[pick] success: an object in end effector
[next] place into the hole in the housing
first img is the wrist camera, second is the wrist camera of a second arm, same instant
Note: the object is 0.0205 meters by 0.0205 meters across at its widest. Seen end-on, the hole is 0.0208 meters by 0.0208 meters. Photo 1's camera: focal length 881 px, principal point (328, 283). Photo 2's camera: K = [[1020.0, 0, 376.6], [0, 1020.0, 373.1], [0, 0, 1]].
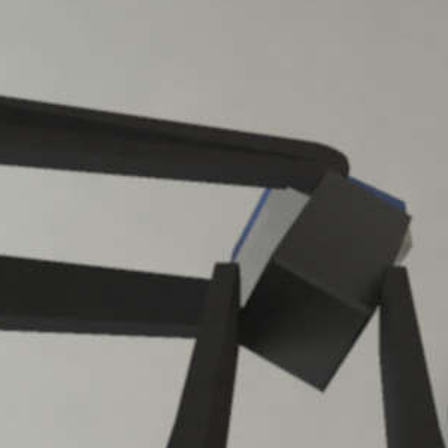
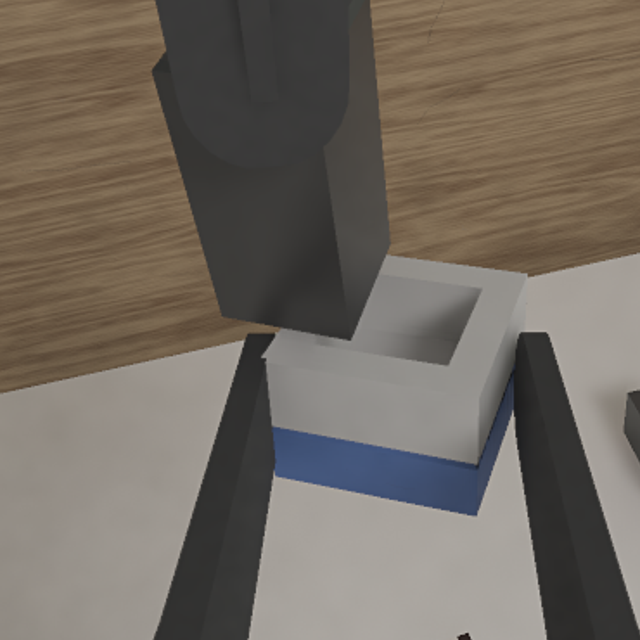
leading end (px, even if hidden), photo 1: (350, 228)
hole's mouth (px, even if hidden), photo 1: (316, 272)
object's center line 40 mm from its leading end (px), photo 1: (305, 313)
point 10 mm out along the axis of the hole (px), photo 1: (316, 294)
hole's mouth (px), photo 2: (399, 315)
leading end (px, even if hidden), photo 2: (309, 283)
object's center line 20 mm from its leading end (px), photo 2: (291, 185)
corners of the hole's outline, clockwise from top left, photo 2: (357, 271), (482, 288), (448, 366), (311, 344)
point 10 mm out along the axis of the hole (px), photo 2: (397, 258)
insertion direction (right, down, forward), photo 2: [0.04, 0.79, 0.61]
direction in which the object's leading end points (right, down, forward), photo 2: [0.07, 0.62, 0.78]
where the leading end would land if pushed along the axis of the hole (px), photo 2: (310, 298)
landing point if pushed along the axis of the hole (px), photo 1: (350, 222)
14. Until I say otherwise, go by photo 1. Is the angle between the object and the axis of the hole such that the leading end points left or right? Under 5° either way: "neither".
right
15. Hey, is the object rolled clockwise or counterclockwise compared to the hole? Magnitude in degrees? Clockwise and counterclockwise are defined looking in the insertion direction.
counterclockwise, 1°
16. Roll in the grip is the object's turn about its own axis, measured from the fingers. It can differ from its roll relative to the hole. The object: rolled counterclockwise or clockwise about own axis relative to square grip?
clockwise
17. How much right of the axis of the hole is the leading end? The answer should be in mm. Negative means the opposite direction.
7.8
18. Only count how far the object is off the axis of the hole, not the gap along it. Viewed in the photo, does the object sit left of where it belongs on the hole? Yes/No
No
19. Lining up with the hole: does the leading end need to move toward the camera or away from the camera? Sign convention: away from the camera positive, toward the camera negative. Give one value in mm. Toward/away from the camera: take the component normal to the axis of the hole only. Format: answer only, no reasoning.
12.7
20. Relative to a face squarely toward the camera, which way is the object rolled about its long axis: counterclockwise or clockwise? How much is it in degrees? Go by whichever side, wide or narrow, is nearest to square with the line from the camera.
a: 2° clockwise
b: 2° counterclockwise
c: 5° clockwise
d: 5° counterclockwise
a
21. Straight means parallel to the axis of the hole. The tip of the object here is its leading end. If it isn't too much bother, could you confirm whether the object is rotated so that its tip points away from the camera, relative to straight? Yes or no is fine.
Yes
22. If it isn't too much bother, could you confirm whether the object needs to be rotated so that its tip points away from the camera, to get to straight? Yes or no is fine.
No
